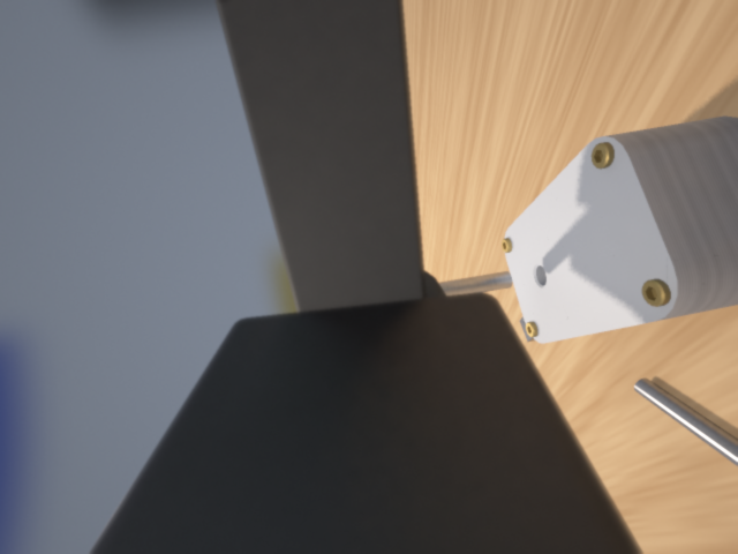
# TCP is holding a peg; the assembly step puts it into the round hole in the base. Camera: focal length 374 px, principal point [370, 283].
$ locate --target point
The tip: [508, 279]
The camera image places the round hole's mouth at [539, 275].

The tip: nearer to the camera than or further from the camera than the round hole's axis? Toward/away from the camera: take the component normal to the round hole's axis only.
further
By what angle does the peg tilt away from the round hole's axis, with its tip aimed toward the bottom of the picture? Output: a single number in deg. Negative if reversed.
+1
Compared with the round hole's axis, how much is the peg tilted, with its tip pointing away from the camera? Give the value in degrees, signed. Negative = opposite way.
+1
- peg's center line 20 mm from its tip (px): [448, 289]
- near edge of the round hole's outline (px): [544, 274]
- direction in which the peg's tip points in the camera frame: [0.98, -0.16, 0.07]
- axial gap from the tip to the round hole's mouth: 9.9 mm
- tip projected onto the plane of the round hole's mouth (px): [537, 273]
